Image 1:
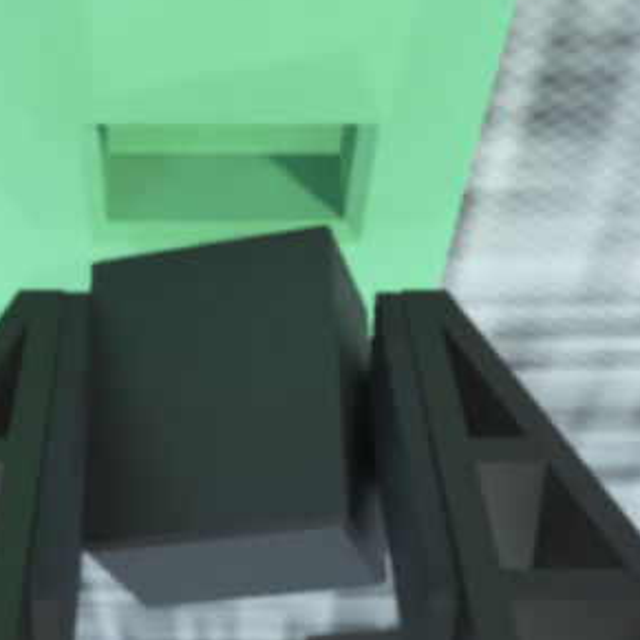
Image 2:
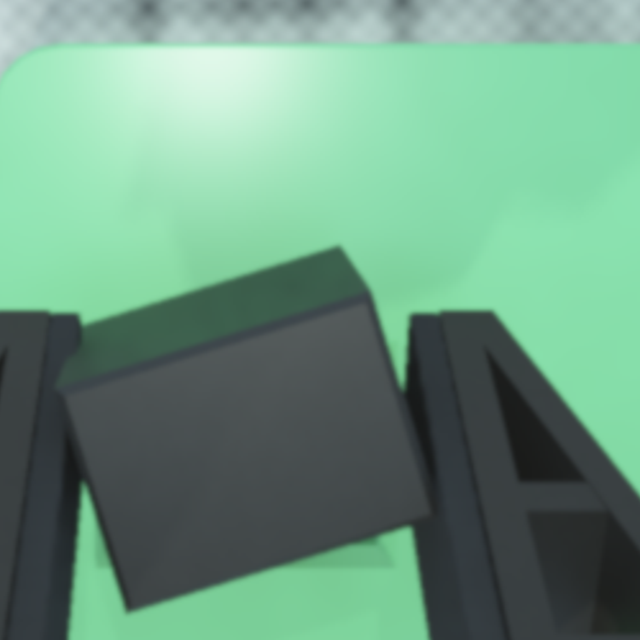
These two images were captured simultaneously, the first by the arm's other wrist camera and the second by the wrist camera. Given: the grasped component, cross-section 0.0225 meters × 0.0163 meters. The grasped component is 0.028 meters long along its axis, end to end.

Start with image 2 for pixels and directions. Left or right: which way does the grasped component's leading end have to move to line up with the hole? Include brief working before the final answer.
Leading end at x=239, y=375, hole at x=245, y=454
Gap along the axis ≈ 5.5 mm
Pushed straight in, it lands at x=238, y=363
Its miss has a component of 7.1 px left
Scale that way ≈ 11.46 px/mm
Offset = 7.1 / 11.46 = 0.6 mm
Answer: Right
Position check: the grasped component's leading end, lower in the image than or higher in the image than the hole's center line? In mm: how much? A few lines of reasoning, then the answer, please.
Leading end at x=239, y=375, hole at x=245, y=454
Gap along the axis ≈ 5.5 mm
Pushed straight in, it lands at x=238, y=363
Its miss has a component of 91.0 px toward the top of the picture
Scale that way ≈ 11.35 px/mm
Offset = 91.0 / 11.35 = 8.0 mm
Answer: Higher, 8.0 mm
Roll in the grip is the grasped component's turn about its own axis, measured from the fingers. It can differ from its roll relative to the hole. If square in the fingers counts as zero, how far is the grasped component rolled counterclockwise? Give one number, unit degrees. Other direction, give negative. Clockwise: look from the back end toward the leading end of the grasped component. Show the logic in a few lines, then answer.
Across its leading end, its midline runs from x=119, y=413 to x=361, y=338
Square in the fingers, that would run from x=113, y=375 to x=366, y=375
So it's rolled about 17° counterclockwise
Answer: +17
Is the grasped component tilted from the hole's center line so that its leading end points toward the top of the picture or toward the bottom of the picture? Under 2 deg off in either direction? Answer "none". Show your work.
Leading end at x=239, y=375
20 mm back along its center line: x=245, y=429
If it were straight, that would be at x=244, y=430
The difference has a component of 0.6 px toward the top of the picture
At about 13.72 px/mm, that's 0.6 / 13.72 = 0.0 mm
Its back end leans asin(0.0 / 20) = 0° that way
Answer: none
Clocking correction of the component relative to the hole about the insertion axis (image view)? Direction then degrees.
CW 17 deg
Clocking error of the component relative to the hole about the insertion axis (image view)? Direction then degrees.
CCW 17 deg
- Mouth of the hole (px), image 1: x=226, y=187
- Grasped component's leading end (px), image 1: x=233, y=281
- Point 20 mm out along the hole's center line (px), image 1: x=230, y=384
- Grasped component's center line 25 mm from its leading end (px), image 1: x=237, y=539
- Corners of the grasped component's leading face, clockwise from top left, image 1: x=99, y=260, x=324, y=224, x=359, y=301, x=152, y=332
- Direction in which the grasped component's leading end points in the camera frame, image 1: [0.00, -0.82, 0.58]
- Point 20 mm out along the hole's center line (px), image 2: x=251, y=518
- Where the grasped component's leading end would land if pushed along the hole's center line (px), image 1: x=232, y=232
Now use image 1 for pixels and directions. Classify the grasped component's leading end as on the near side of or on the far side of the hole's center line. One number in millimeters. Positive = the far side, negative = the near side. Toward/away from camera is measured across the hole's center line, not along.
+8.0
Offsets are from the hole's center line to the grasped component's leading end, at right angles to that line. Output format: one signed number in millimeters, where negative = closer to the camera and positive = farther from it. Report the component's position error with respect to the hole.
8.0
